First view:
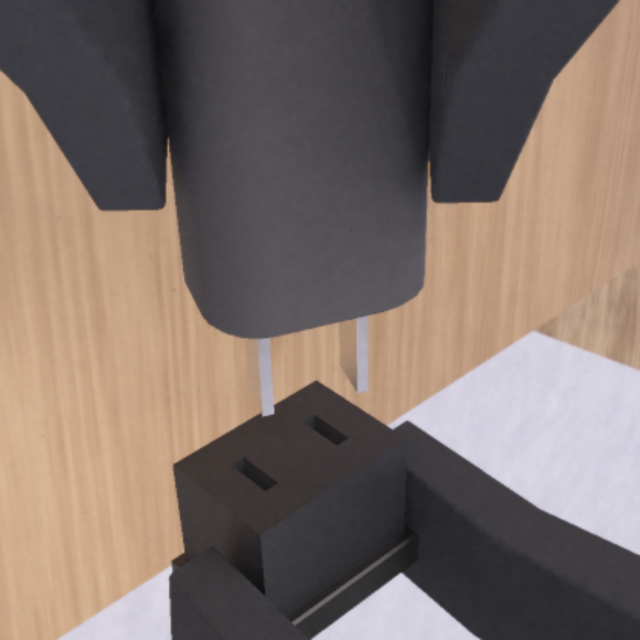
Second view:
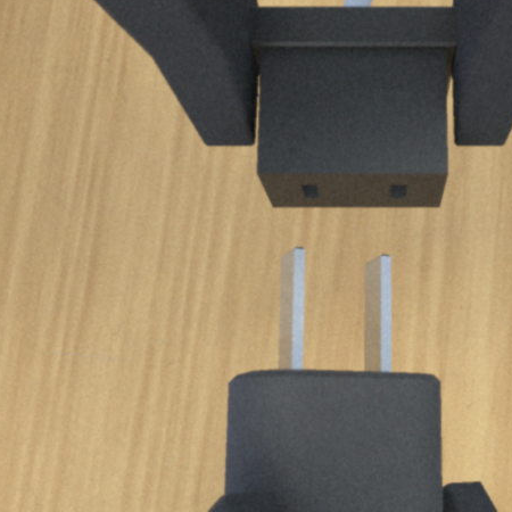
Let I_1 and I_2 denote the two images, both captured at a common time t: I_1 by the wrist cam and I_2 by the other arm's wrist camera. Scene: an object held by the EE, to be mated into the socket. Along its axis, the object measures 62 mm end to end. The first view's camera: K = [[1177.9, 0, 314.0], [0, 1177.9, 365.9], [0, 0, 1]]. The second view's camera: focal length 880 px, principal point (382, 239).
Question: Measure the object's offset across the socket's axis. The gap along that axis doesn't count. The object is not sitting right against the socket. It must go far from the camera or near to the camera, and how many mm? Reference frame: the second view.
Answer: Far from the camera, by 1 mm.
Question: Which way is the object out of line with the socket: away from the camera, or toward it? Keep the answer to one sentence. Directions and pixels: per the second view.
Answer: It is out of line toward the camera.
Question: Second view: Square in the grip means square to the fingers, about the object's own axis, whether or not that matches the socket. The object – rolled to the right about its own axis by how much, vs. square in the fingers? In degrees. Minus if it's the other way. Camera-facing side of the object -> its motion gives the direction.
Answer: -20
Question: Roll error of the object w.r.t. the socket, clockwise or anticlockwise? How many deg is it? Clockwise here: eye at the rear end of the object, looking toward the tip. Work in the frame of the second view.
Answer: Clockwise, 23°
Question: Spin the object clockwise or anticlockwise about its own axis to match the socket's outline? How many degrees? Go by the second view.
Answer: Anticlockwise, 23°
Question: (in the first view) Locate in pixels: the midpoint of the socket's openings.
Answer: (290, 451)
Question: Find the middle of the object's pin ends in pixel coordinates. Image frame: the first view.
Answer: (308, 391)
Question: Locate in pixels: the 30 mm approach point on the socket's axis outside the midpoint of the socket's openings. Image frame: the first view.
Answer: (280, 260)
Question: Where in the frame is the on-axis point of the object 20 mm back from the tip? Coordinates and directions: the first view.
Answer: (302, 259)
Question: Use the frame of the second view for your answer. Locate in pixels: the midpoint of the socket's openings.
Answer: (354, 191)
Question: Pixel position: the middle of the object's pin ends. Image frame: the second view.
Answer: (336, 254)
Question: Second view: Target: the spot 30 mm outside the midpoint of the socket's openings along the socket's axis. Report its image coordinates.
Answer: (353, 401)
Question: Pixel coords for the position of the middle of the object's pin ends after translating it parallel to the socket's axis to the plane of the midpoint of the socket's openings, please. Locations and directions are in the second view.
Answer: (336, 189)
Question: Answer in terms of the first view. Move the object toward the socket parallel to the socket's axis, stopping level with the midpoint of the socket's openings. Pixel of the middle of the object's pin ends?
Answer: (310, 446)
